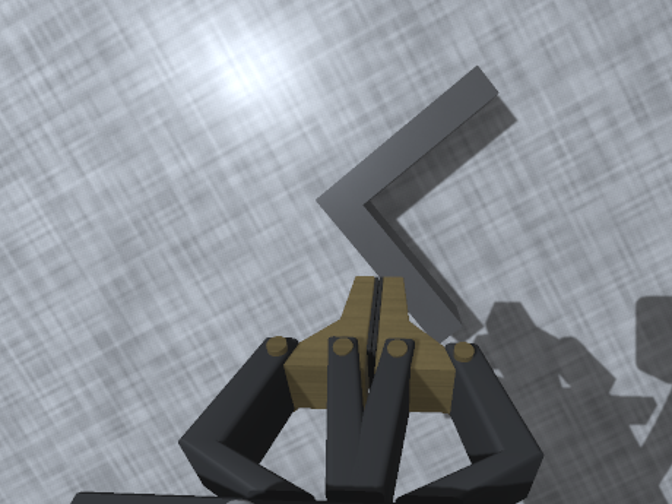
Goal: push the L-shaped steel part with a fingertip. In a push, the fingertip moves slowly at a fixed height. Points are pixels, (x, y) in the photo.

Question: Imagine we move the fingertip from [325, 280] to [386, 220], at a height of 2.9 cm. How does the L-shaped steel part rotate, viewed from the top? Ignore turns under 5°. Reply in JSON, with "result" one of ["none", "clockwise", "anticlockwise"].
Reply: {"result": "none"}
